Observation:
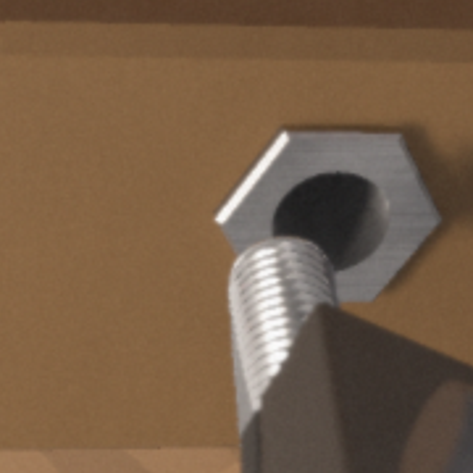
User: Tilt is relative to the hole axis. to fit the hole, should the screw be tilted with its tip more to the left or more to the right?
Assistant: left

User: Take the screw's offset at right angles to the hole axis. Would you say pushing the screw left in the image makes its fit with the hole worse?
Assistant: Yes

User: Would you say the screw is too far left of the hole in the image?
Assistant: Yes

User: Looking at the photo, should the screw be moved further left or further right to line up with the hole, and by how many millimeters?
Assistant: Further right, 5 mm

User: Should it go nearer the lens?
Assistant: No

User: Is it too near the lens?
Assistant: Yes

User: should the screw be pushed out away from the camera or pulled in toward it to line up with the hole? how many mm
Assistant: pushed out away from the camera, 3 mm
